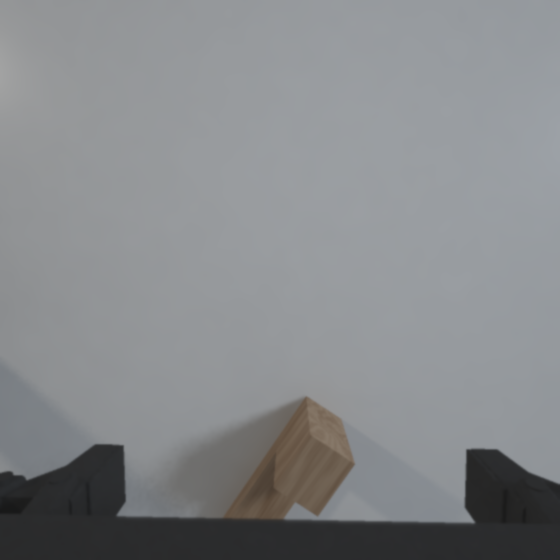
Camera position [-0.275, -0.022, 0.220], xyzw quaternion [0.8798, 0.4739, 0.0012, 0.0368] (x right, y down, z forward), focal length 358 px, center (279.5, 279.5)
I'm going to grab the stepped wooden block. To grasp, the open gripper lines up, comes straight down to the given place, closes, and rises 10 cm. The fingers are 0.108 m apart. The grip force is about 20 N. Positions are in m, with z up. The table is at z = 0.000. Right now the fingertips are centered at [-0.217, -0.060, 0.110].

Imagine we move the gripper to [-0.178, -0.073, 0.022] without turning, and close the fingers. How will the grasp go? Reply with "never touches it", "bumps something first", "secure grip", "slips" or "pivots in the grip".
secure grip

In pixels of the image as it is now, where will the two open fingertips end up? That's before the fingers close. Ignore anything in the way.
[216, 445] and [405, 447]

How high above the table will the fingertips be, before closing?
0.022 m

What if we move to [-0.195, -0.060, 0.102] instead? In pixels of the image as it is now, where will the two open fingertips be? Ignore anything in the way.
[170, 507] and [485, 513]

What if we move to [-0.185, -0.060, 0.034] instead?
[224, 435] and [427, 437]
